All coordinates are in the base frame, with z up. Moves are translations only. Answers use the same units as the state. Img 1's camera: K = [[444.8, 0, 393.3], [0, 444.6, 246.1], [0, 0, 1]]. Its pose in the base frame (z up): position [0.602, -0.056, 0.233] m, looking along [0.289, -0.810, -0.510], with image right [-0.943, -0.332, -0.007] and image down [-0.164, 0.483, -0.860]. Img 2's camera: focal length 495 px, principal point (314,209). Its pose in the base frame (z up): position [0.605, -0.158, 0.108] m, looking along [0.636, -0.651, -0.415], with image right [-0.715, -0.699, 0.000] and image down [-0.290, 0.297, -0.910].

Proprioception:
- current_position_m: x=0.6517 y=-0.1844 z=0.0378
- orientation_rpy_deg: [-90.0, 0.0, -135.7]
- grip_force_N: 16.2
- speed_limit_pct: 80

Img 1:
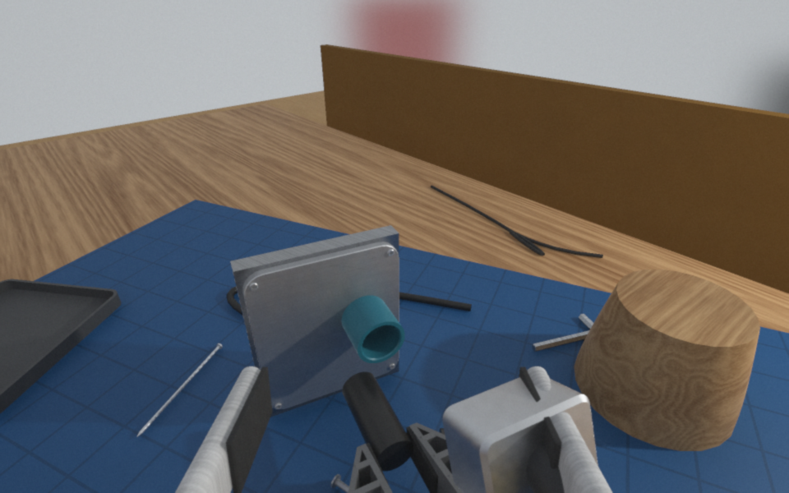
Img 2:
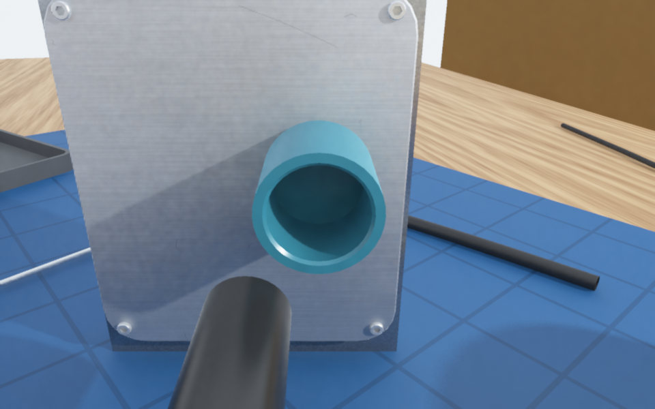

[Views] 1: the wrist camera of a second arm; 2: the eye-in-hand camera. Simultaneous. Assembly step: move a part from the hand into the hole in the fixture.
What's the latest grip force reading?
16.2 N
